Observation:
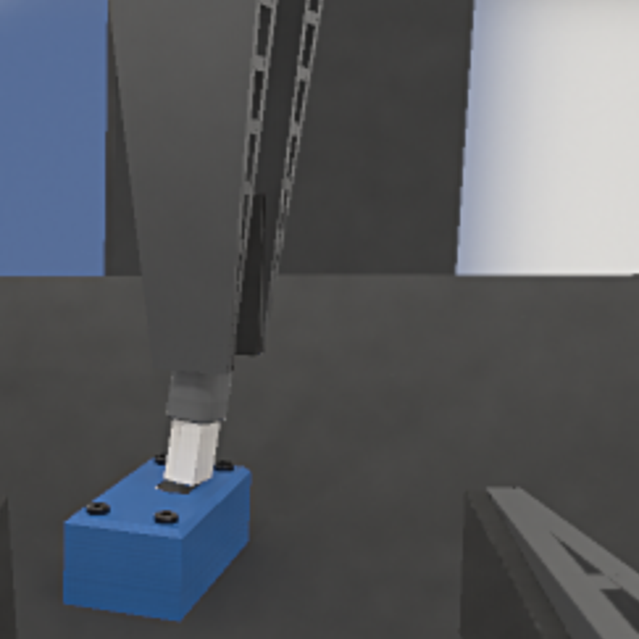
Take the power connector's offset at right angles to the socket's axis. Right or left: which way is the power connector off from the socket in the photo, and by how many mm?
Right, 2 mm
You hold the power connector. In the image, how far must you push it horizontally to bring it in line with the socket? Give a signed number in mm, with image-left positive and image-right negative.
+2 mm
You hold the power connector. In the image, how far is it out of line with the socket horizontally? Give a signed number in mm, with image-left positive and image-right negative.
-2 mm
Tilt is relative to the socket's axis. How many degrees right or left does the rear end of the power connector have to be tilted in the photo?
7° left.
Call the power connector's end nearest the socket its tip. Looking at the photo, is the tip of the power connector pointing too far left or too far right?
It's pointing too far left.
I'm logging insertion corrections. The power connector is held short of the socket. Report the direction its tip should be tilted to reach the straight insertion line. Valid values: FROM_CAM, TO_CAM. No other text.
FROM_CAM
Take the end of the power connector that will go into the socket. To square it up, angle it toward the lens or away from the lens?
Away from the lens
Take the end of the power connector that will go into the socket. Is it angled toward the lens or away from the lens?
Toward the lens
